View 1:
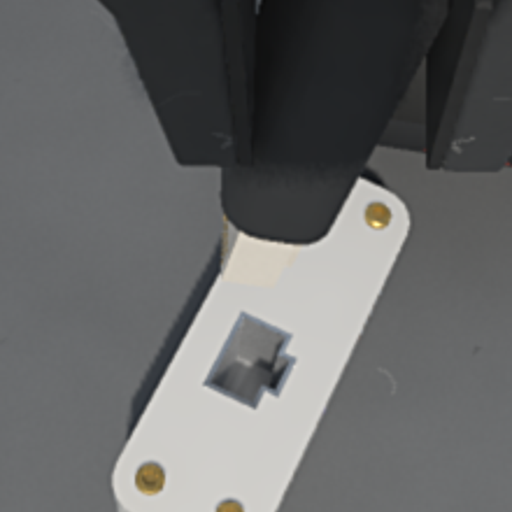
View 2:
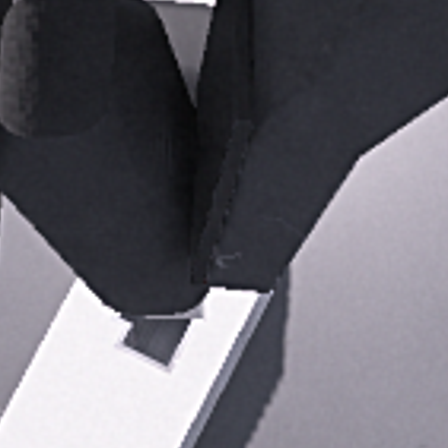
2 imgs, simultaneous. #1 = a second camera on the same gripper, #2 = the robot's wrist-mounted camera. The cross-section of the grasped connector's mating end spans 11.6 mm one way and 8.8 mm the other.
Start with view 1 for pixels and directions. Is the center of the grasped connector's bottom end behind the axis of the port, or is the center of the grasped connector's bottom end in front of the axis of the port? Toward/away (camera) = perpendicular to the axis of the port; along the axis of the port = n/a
behind
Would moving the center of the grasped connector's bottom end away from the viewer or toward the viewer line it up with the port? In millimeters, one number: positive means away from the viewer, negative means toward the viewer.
-2.0
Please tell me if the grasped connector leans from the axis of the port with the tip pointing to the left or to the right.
left
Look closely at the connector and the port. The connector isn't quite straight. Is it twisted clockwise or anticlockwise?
anticlockwise
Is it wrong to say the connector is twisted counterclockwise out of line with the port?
No
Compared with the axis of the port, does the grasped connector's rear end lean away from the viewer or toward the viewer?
away
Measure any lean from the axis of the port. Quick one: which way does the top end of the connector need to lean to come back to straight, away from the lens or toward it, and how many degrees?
Toward the lens, 3°
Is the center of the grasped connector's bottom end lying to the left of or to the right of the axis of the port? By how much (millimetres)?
left, 2.7 mm
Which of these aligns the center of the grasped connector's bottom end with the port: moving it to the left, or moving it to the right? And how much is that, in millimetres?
right, 2.7 mm
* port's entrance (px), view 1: (248, 359)
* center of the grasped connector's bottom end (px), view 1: (248, 244)
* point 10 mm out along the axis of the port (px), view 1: (253, 331)
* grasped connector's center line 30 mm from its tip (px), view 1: (314, 82)
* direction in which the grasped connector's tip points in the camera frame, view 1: [-0.27, 0.32, 0.91]
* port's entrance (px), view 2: (164, 317)
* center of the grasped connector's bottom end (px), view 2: (178, 270)
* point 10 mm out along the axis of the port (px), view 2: (162, 298)
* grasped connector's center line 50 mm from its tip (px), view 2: (70, 86)
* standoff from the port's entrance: 29.9 mm
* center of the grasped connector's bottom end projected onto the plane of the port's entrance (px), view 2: (180, 335)
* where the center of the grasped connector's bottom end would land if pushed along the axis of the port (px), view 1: (233, 344)
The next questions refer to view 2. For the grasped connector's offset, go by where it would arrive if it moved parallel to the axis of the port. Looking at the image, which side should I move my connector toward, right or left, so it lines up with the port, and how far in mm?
Left, 2.2 mm
